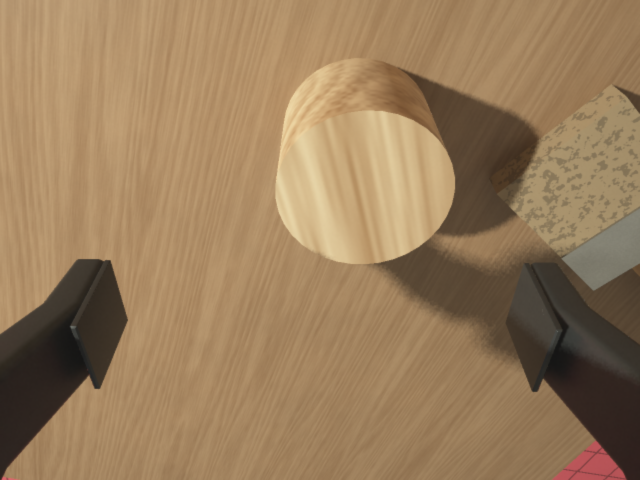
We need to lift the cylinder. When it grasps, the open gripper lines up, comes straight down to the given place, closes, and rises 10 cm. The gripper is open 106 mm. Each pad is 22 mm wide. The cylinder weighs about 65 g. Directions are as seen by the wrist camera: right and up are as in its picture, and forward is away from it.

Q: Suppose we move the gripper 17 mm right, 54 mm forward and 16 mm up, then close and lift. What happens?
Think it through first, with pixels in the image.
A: Open fingertips: (221, 232) and (506, 234)
Their height above the table: 26 mm
Way in: clear.
The fingers overlap it by 19 mm from their tips.
They meet a corner or a slope.
That's too steep for friction to hold.
Answer: It slips out as the fingers close.
